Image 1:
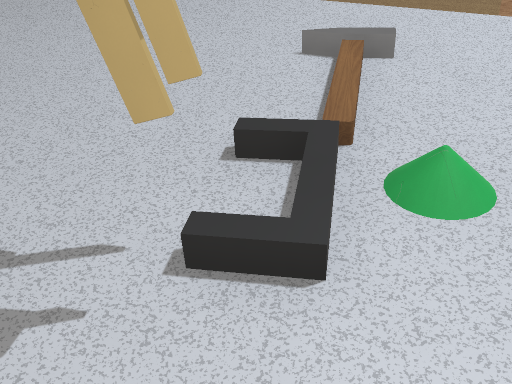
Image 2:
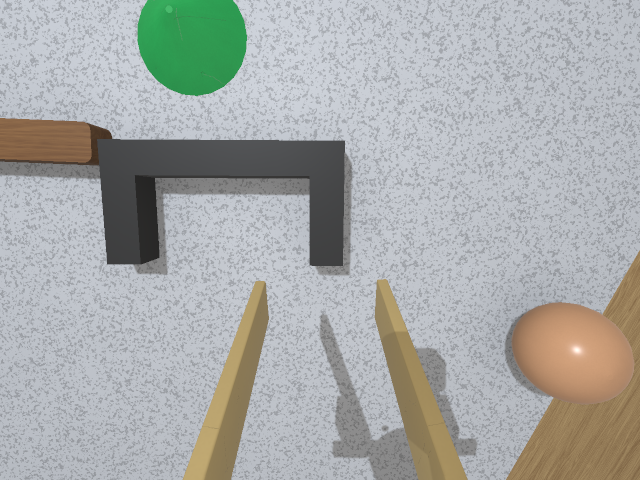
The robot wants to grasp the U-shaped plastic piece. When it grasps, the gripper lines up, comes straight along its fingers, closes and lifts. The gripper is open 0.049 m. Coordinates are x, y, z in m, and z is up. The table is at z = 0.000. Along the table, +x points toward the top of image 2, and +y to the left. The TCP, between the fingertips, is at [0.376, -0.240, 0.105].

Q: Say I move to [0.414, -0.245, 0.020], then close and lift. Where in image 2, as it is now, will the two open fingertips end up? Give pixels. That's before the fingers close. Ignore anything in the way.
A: [292, 209] and [362, 208]

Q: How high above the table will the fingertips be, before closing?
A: 0.020 m

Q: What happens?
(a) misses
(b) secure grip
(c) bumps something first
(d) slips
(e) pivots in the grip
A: b
